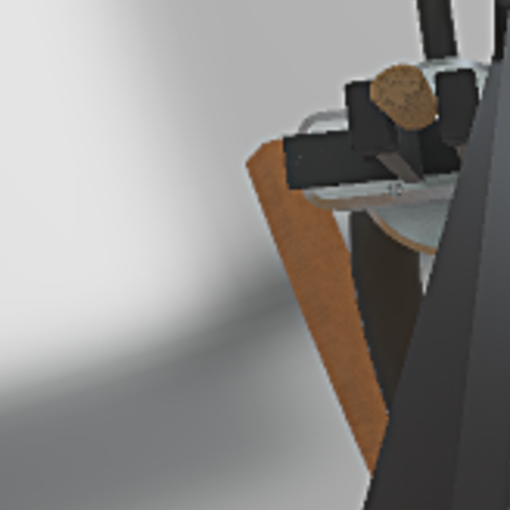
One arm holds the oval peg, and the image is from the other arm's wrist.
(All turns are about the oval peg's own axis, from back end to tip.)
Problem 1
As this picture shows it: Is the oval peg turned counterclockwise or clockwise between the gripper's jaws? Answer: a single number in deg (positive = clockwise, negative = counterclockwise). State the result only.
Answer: -16
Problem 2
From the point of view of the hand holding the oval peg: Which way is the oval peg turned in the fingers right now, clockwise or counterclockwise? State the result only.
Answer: Clockwise
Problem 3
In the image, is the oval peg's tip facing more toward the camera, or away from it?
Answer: Toward
